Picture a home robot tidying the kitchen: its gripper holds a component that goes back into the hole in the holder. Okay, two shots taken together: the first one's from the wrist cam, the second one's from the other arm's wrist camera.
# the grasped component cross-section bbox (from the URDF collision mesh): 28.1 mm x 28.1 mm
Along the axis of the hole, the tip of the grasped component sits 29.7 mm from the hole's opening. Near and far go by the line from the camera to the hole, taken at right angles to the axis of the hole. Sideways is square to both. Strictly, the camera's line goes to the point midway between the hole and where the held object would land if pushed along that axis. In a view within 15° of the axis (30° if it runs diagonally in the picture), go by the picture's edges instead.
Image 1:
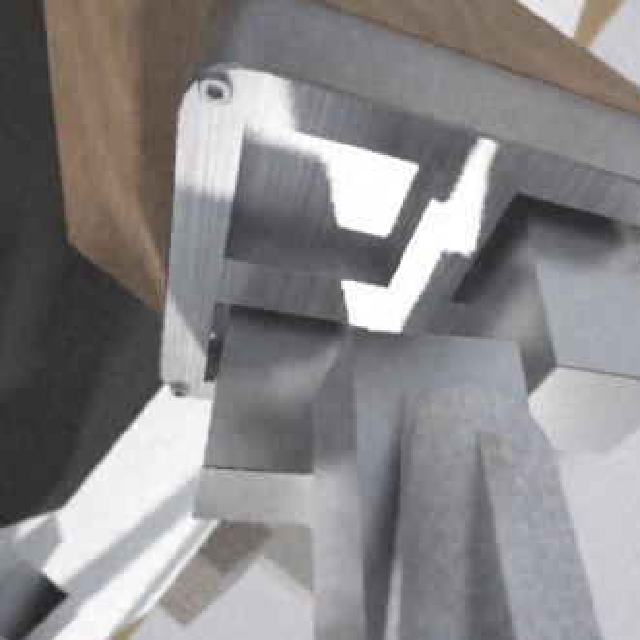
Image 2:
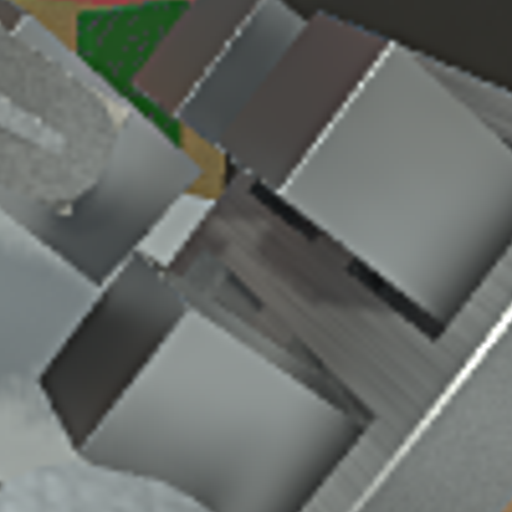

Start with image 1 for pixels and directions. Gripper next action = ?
Swing the component's back end 3° left and 8° closer to the camera, pivoting on its tip. Move the component 15 mm left and 8 mm closer to the camera. Then slide it straight in.
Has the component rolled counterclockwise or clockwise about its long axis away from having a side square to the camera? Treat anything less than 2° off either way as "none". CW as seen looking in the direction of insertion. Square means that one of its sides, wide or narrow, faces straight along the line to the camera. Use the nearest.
Clockwise
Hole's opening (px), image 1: (328, 217)
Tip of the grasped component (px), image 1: (409, 370)
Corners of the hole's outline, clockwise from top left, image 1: (245, 118), (445, 172), (388, 289), (222, 257)
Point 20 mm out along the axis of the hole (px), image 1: (323, 299)
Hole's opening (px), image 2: (181, 342)
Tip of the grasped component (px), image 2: (124, 202)
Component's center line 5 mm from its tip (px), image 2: (106, 187)
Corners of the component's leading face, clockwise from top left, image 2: (145, 124), (204, 171), (100, 288), (51, 231)
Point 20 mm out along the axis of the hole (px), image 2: (105, 291)
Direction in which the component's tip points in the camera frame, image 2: [0.69, 0.51, 0.52]
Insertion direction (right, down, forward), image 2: [0.77, 0.49, 0.41]
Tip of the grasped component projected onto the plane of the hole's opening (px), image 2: (237, 283)
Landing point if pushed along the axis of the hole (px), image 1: (404, 247)
